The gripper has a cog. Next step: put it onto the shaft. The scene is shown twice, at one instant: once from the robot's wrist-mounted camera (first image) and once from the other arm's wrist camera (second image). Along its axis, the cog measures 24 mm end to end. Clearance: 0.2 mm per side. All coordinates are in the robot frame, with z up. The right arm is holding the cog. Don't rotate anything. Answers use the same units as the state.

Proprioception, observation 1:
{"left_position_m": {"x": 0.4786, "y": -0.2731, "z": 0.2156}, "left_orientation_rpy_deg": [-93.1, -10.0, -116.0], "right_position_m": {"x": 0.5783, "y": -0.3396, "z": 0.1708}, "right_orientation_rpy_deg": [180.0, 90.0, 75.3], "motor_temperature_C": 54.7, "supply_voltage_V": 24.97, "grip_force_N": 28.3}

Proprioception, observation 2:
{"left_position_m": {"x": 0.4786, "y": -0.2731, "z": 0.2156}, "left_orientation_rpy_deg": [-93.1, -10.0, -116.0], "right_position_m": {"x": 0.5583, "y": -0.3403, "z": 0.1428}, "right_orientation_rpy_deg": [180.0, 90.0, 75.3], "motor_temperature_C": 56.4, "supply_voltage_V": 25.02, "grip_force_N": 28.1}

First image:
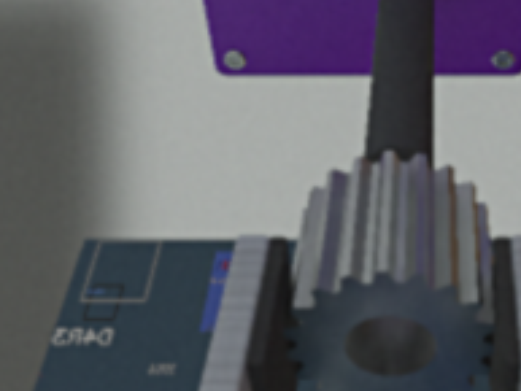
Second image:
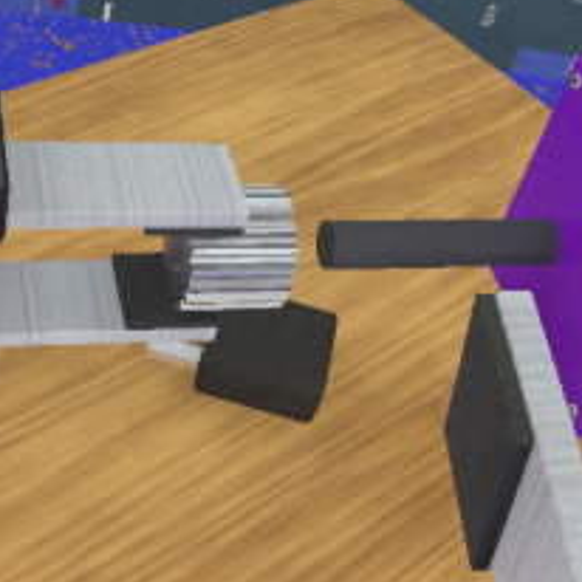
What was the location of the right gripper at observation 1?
{"x": 0.5783, "y": -0.3396, "z": 0.1708}
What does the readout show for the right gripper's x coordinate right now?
0.5583
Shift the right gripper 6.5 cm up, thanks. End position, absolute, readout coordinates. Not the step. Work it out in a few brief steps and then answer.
Now at {"x": 0.5583, "y": -0.3403, "z": 0.1428}
Move by {"x": 0.0000, "y": 0.0000, "z": 0.0650}
x: 0.5583 + 0.0000 = 0.5583
y: -0.3403 + 0.0000 = -0.3403
z: 0.1428 + 0.0650 = 0.2078
Answer: {"x": 0.5583, "y": -0.3403, "z": 0.2078}
